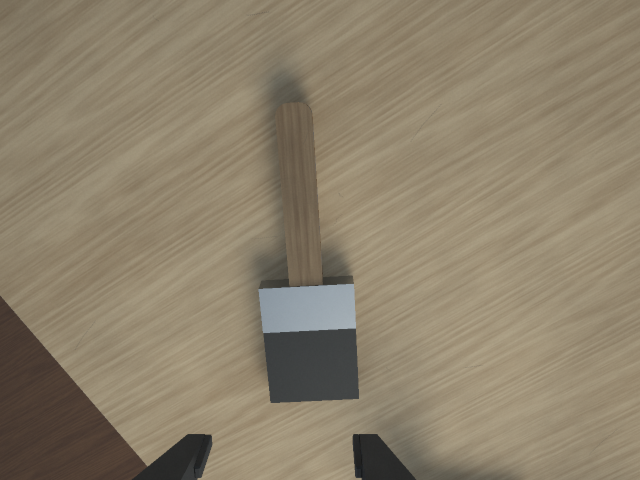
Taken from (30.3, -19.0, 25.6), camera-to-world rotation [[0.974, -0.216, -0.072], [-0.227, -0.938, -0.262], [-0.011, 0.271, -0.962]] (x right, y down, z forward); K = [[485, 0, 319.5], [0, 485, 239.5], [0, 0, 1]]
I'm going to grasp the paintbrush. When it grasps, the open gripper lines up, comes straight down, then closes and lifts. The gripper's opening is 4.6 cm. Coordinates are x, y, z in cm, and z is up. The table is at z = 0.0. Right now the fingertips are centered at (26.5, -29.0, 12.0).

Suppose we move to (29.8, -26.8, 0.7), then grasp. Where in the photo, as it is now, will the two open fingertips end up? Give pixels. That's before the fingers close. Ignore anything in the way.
(306, 252) and (393, 251)

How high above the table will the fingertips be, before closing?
0.7 cm

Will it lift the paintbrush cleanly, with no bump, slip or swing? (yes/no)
no

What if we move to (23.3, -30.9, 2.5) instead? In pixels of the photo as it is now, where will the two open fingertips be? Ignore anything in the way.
(205, 361) and (291, 360)

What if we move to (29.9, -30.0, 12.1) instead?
(320, 445) and (461, 445)

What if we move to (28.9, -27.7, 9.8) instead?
(278, 354) and (405, 353)

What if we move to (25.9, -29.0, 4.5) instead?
(235, 336) and (331, 336)

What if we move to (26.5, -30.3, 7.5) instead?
(244, 392) and (353, 392)
